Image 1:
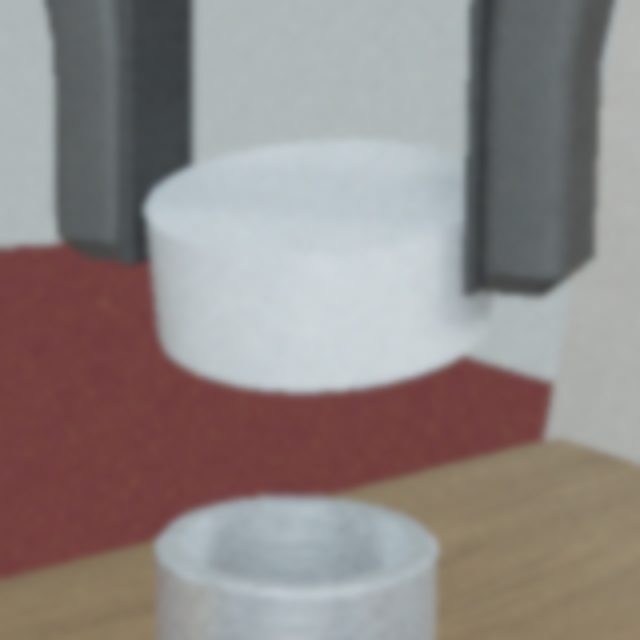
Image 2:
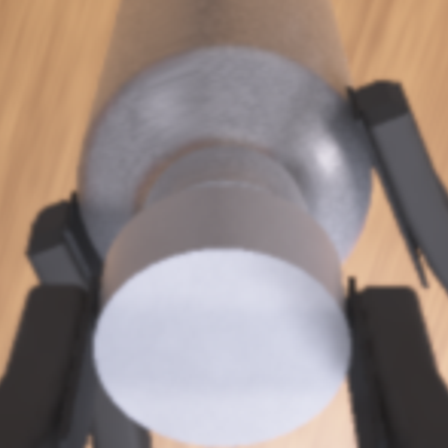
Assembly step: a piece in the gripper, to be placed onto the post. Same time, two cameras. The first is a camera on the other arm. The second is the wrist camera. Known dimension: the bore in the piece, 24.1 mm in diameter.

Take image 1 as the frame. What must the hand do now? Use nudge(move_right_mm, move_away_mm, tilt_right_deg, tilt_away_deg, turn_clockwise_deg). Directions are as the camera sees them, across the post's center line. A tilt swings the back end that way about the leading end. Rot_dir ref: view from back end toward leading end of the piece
nudge(-2.4, -6.4, 4, 11, 0)
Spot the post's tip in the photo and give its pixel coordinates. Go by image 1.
[296, 539]
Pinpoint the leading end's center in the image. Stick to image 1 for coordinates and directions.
[327, 319]
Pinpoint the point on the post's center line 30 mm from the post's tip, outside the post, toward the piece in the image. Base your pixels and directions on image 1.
[300, 184]
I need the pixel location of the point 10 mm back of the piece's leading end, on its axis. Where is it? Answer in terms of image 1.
[319, 209]
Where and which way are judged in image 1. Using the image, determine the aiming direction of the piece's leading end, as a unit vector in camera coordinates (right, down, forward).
[0.07, 0.93, 0.35]
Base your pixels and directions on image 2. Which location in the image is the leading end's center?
[223, 282]
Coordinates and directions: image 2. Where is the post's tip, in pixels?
[224, 263]
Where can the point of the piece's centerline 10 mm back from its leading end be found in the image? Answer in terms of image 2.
[222, 342]
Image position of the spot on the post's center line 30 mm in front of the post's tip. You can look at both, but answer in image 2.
[224, 394]
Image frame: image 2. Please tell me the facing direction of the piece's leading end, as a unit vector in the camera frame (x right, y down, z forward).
[-0.01, -0.43, 0.90]
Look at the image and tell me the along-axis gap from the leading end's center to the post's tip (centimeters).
1.8
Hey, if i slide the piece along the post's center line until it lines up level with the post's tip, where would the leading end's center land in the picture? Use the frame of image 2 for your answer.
[223, 216]
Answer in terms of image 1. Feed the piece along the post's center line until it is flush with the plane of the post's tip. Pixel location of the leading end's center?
[324, 515]
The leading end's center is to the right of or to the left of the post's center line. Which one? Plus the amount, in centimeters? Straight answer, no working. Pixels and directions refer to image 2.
0.0 cm
